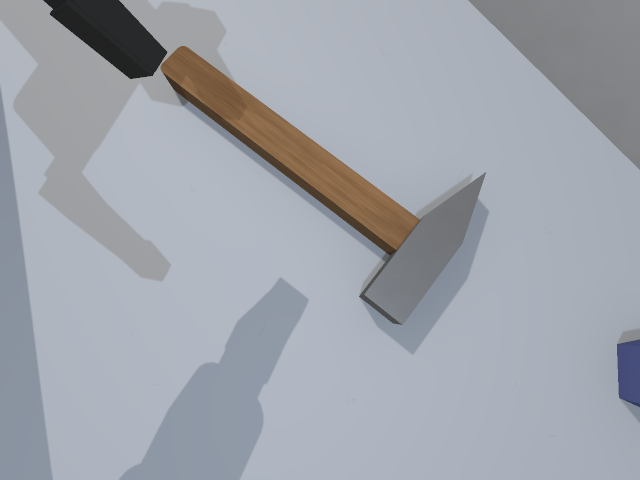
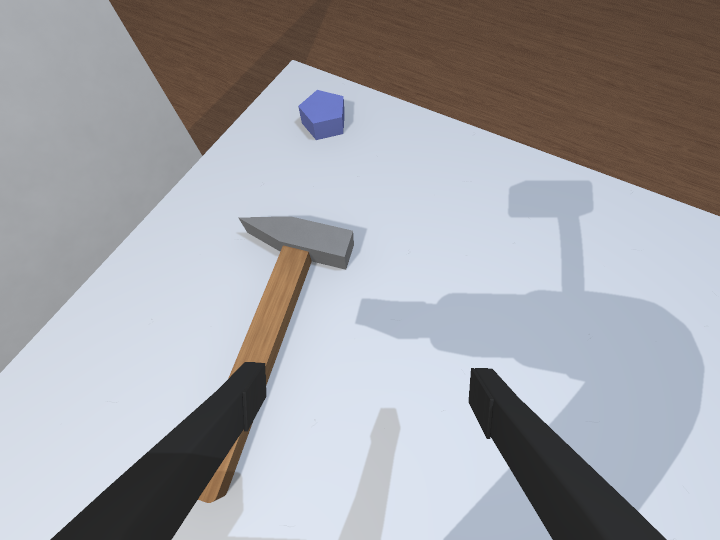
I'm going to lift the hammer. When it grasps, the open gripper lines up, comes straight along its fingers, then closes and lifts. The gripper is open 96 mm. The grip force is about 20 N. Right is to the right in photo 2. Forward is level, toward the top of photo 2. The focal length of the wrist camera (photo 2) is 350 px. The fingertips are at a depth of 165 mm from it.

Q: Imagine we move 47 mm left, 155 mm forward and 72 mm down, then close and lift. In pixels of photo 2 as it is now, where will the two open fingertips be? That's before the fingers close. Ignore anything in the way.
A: (252, 199) and (366, 201)

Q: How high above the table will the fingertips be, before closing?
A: 37 mm

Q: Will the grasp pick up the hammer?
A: No
